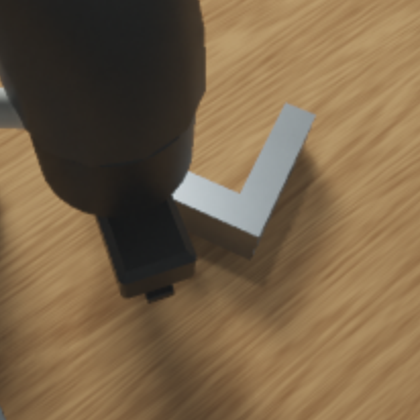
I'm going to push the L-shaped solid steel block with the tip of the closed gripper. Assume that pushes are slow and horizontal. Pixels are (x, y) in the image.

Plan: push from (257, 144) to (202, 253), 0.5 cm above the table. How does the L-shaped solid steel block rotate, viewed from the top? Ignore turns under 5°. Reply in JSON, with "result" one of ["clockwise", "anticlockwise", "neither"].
{"result": "neither"}
